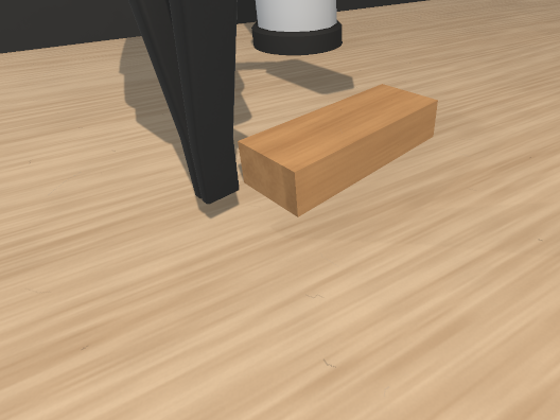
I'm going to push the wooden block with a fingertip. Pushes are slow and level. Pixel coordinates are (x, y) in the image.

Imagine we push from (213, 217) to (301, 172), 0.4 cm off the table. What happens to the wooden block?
It slides along with almost no turn.
